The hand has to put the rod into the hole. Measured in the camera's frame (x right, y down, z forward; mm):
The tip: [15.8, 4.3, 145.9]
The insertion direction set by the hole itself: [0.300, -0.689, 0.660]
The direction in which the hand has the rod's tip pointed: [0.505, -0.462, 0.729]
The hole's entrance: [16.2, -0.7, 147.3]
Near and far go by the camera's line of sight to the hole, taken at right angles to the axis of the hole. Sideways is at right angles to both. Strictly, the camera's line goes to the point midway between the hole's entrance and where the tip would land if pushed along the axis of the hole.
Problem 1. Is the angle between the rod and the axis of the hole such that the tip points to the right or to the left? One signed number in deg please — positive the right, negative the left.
15
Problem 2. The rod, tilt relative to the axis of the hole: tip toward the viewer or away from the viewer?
away
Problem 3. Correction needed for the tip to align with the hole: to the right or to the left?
left
